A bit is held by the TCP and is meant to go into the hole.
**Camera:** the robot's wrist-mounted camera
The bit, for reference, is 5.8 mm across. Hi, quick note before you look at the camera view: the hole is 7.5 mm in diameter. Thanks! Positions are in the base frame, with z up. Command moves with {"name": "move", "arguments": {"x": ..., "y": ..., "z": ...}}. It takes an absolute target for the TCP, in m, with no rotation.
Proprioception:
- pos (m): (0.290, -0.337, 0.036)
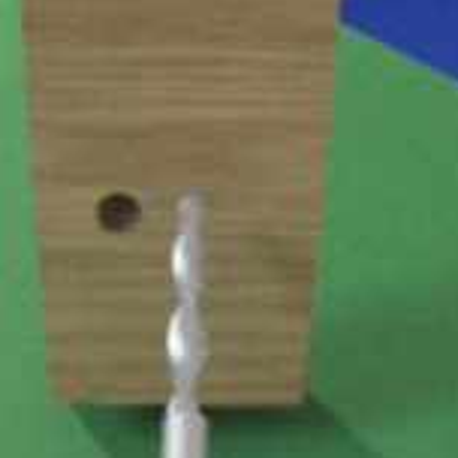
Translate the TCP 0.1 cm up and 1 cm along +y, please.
{"name": "move", "arguments": {"x": 0.290, "y": -0.327, "z": 0.037}}
